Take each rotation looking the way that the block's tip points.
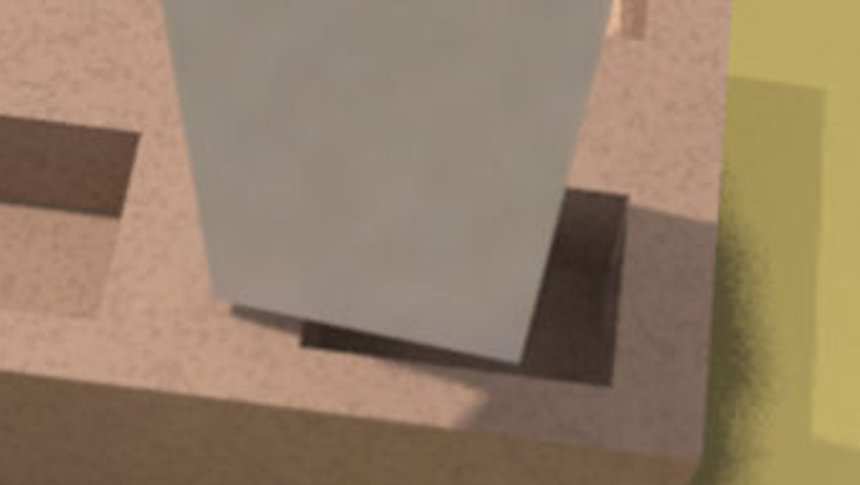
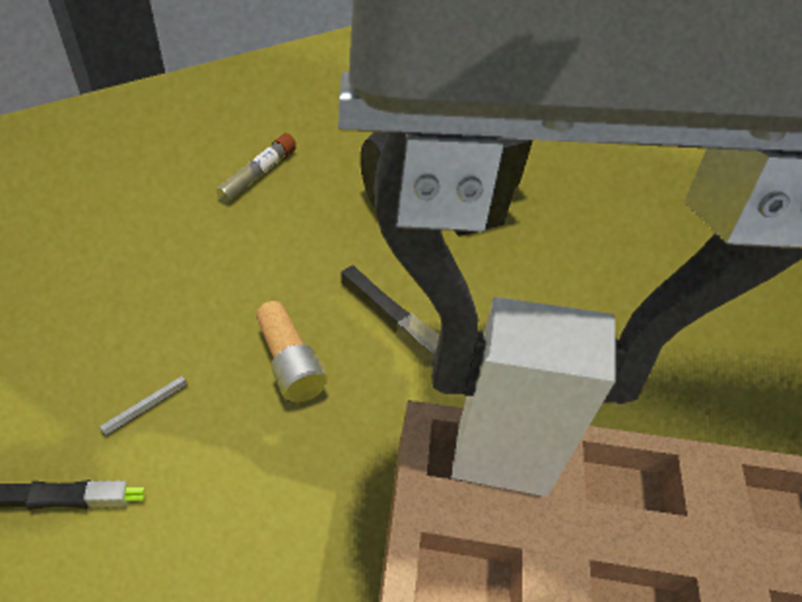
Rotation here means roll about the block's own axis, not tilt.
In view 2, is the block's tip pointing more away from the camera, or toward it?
away
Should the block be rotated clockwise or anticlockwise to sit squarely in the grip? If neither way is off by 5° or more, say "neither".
anticlockwise
